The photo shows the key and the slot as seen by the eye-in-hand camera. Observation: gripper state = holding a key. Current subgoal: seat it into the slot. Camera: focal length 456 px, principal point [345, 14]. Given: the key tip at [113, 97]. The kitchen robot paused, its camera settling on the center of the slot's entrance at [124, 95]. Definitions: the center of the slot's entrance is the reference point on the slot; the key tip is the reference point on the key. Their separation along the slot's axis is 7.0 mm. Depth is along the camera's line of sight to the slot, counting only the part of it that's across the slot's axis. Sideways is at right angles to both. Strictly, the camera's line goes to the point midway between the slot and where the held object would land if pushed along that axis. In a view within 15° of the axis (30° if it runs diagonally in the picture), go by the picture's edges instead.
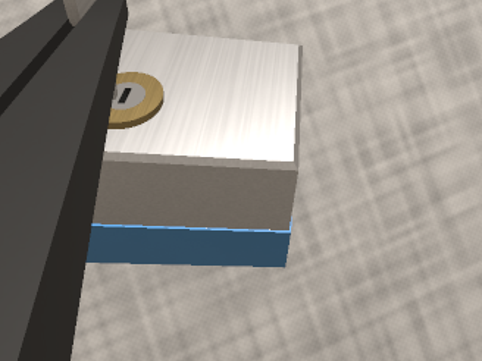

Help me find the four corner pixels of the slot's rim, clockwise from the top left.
[125, 87], [131, 88], [124, 103], [117, 103]
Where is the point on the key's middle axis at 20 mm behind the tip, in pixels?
[101, 49]
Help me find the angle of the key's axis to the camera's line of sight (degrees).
47
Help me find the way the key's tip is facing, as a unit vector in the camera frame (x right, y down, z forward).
[-0.12, 0.81, 0.57]
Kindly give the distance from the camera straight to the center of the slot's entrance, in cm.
17.7 cm
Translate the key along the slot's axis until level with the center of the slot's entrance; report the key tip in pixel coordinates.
[115, 113]
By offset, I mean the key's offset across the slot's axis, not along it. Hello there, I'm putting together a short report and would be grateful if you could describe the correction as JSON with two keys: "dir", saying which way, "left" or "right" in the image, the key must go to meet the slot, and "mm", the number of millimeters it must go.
{"dir": "right", "mm": 3.5}
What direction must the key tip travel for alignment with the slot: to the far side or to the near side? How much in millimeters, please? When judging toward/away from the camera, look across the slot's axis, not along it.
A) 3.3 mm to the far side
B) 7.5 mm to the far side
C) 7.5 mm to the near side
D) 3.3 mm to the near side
B
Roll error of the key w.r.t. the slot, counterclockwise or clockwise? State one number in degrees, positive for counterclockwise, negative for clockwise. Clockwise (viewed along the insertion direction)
0
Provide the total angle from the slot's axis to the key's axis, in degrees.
3
